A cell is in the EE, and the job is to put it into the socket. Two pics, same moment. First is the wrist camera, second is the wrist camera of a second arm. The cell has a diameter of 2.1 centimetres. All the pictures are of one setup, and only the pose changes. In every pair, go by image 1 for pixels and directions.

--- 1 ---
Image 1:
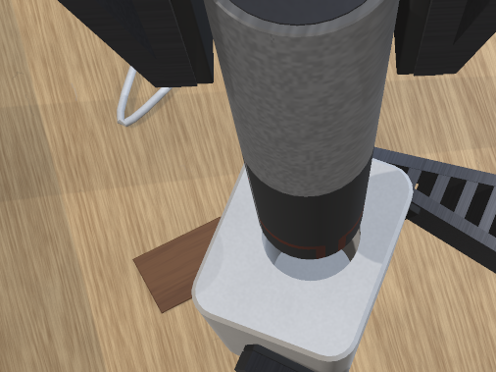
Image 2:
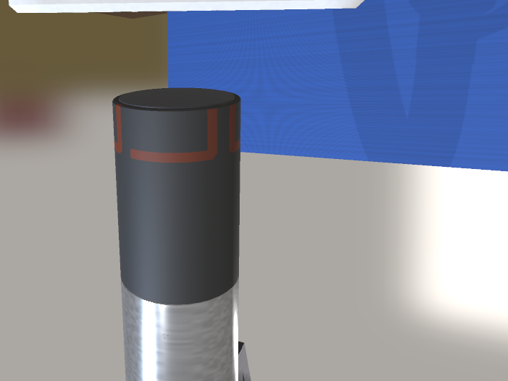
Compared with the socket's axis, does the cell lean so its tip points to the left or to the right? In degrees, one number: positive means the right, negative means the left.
0

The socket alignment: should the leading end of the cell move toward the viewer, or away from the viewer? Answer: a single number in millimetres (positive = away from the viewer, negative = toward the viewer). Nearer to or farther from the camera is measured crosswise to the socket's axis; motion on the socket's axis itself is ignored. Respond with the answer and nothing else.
0.0
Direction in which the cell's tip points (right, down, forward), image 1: [0.03, 0.16, 0.99]

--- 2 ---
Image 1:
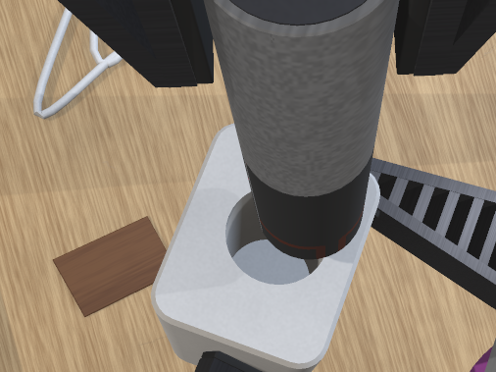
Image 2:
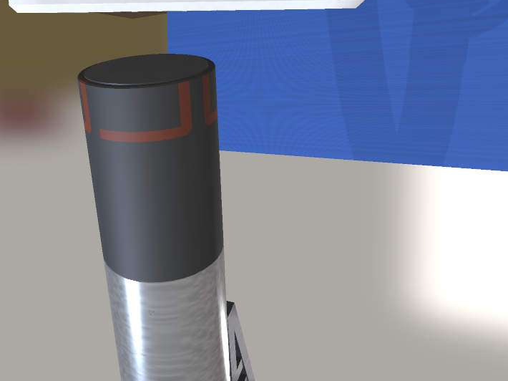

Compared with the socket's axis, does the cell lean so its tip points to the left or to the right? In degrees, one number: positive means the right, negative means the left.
7

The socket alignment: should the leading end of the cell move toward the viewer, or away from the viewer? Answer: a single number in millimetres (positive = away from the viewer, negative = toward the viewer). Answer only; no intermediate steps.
-3.8
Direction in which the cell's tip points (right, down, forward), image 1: [0.03, 0.16, 0.99]

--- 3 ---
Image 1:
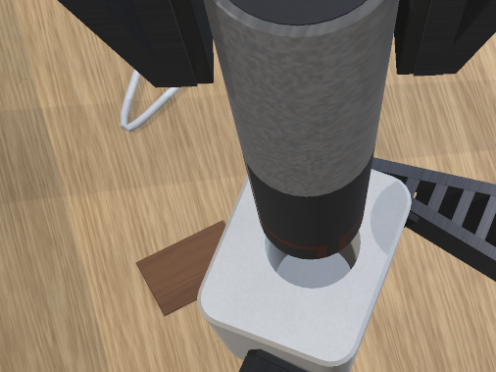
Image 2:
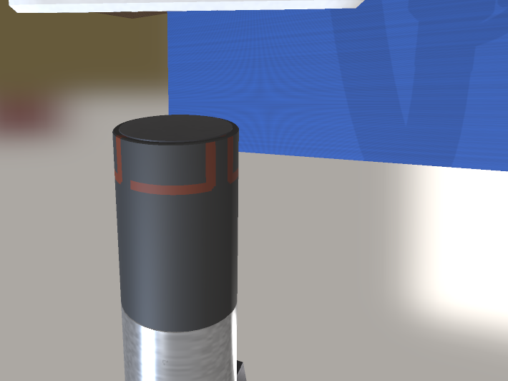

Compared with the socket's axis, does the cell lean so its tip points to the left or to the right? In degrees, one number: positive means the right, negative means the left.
0

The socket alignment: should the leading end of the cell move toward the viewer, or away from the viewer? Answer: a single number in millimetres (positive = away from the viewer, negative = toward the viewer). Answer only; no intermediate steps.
-0.3
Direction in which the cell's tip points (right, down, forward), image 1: [0.03, 0.16, 0.99]
